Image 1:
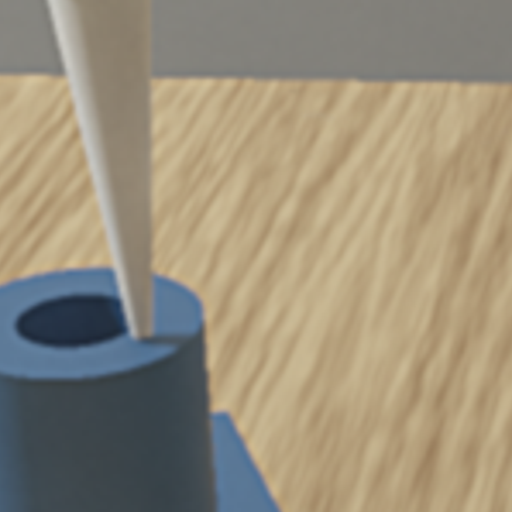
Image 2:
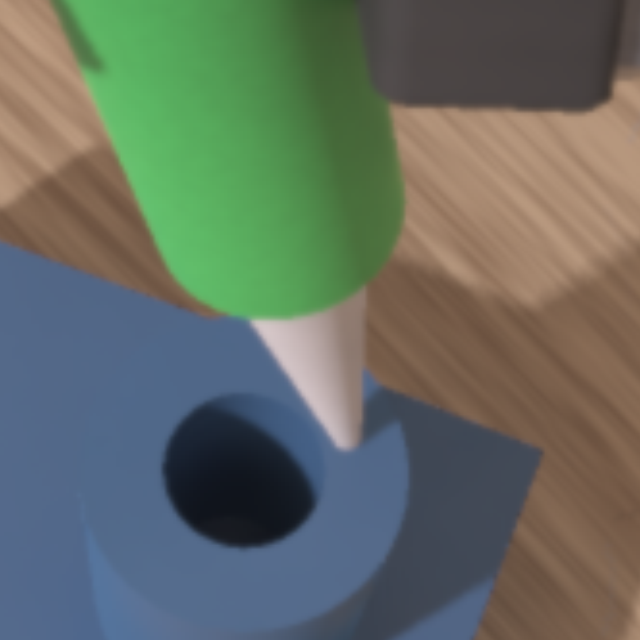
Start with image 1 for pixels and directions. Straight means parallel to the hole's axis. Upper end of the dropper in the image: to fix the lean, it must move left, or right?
right
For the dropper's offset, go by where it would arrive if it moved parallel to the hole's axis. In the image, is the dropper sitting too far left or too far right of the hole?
Right
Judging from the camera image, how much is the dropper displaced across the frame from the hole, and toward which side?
5 mm toward the right
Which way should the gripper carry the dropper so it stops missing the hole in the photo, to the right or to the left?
It should carry it to the left.
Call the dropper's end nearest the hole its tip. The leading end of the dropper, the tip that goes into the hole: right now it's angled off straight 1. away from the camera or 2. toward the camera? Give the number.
2
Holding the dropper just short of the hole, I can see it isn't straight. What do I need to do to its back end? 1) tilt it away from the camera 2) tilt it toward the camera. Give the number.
2
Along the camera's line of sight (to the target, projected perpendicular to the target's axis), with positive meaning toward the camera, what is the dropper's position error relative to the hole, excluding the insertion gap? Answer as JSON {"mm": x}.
{"mm": 4}
